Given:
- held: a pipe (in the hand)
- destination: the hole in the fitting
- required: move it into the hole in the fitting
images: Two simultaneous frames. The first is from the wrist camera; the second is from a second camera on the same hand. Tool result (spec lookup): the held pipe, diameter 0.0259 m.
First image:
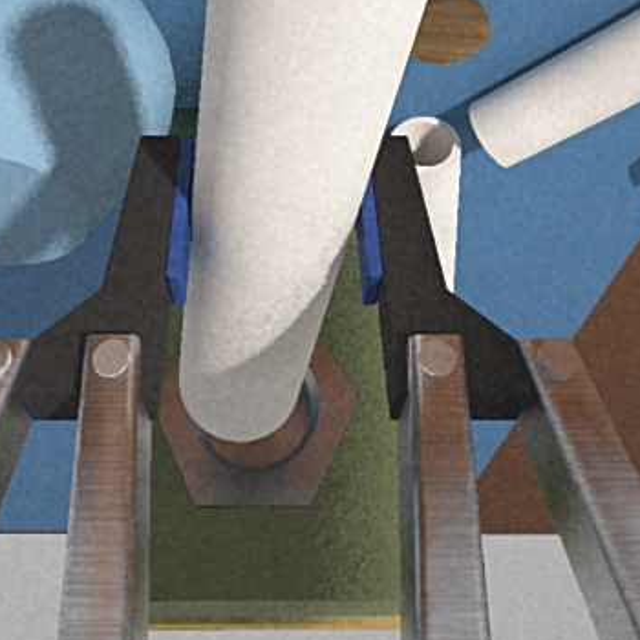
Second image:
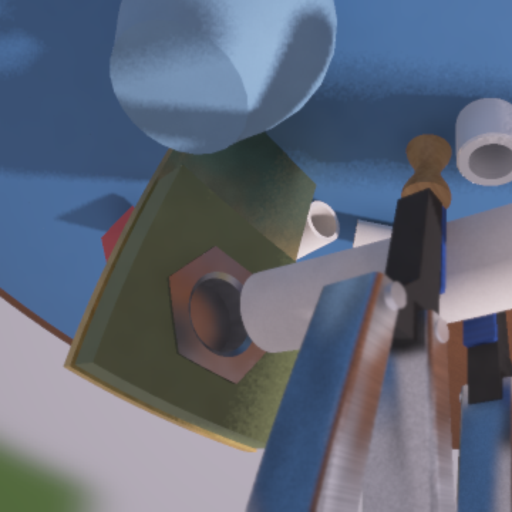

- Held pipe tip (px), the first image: [239, 377]
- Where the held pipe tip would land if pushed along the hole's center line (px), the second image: [214, 324]
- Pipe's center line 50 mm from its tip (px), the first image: [265, 246]
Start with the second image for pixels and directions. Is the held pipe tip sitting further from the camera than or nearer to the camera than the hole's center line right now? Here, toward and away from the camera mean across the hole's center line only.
Nearer
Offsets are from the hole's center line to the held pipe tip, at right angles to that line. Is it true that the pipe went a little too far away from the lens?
No
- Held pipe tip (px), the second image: [268, 312]
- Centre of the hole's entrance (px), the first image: [255, 401]
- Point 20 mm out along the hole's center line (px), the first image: [253, 368]
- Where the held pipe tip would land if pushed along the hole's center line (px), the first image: [243, 426]
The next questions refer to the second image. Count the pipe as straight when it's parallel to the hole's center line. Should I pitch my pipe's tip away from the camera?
Yes.
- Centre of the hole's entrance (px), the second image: [224, 314]
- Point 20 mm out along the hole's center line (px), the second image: [258, 305]
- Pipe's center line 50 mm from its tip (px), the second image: [410, 281]
